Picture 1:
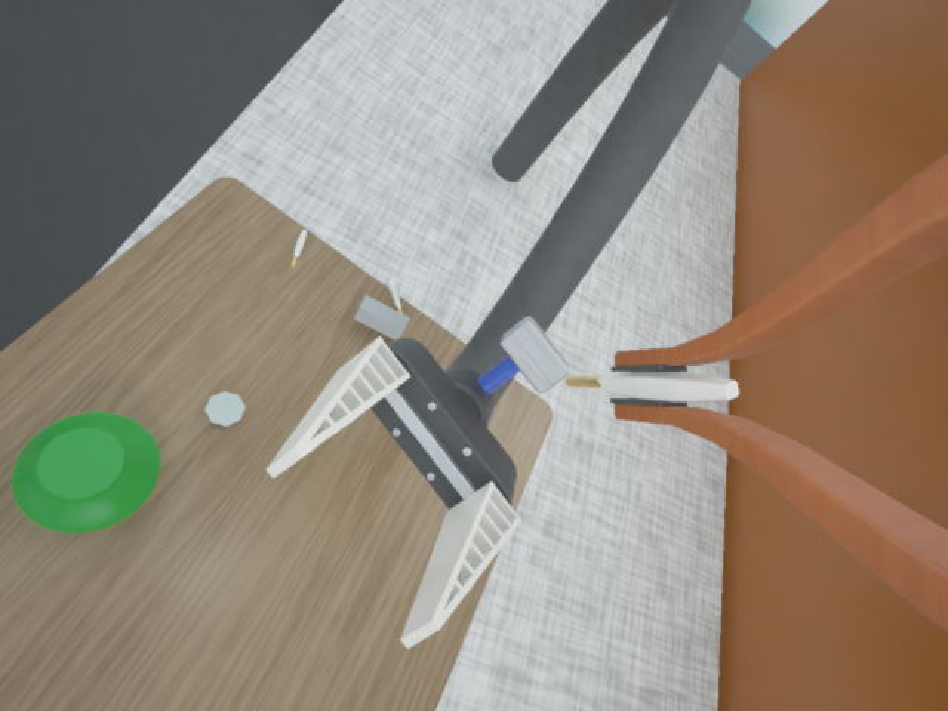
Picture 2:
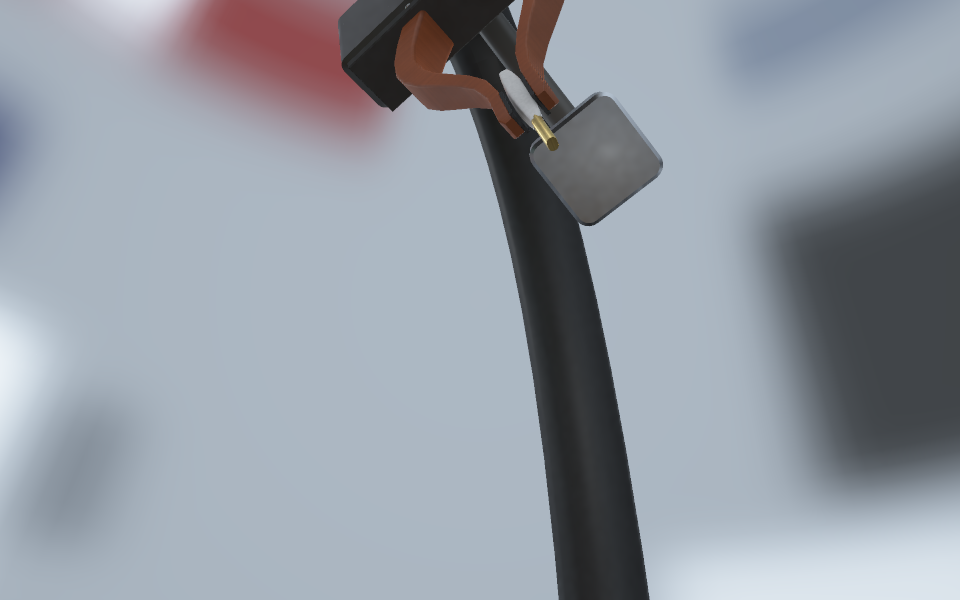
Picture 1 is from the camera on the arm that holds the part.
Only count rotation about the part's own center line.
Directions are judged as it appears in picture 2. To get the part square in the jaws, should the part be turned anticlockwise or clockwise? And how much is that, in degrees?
Anticlockwise, 17 deg

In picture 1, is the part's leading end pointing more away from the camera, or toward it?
Away

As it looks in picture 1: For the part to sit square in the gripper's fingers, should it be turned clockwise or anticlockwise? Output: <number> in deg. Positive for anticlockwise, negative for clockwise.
-17
